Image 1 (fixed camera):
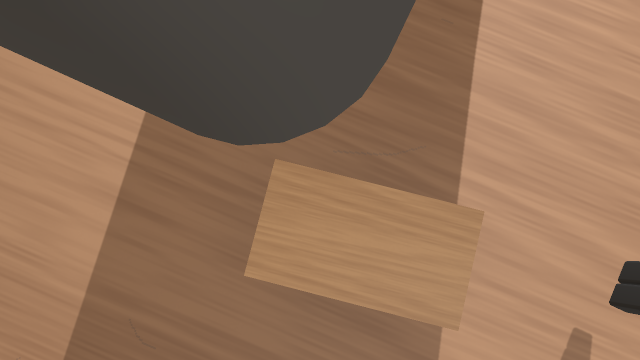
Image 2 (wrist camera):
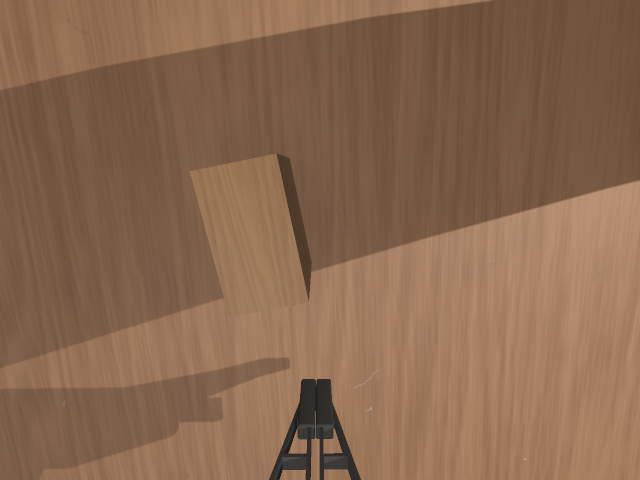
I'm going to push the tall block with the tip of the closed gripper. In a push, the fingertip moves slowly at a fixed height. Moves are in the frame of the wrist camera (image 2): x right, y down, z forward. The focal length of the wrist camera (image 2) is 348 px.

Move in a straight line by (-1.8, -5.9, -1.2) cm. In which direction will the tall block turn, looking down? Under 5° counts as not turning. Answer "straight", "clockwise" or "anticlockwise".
straight
